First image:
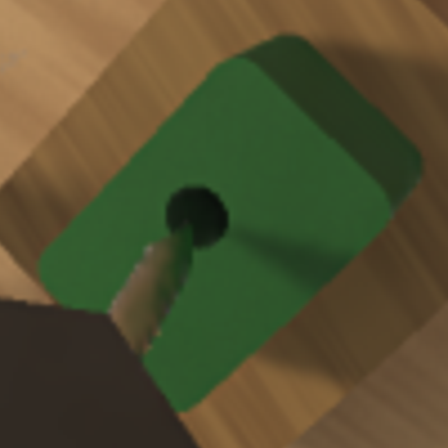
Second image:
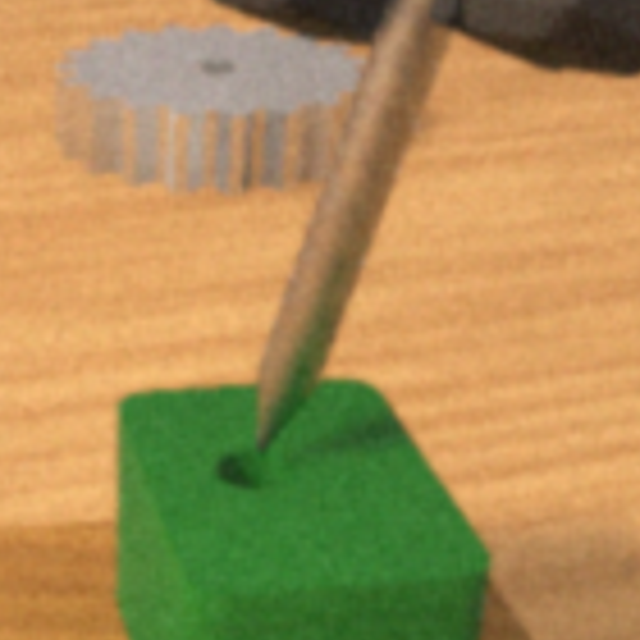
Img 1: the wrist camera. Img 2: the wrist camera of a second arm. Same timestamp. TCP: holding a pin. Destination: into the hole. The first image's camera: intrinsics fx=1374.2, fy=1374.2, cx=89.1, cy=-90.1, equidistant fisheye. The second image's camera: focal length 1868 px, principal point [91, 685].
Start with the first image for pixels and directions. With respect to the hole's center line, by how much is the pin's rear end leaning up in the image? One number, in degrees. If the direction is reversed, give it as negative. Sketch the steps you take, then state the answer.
Leading end at [189, 225]
10 mm back along its center line: [154, 285]
If it were straight, that would be at [149, 255]
The difference has a component of 30.8 px down in the image
At about 11.37 px/mm, that's 30.8 / 11.37 = 2.7 mm
Its rear end leans asin(2.7 / 10) = 16° that way, so its leading end points up in the image
Answer: -16
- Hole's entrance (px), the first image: [196, 217]
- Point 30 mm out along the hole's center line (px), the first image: [56, 321]
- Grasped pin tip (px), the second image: [261, 449]
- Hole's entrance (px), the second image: [256, 469]
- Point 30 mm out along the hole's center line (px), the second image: [282, 41]
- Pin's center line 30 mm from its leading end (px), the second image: [407, 52]
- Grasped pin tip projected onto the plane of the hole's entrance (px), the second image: [259, 471]
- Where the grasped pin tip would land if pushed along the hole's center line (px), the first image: [196, 220]
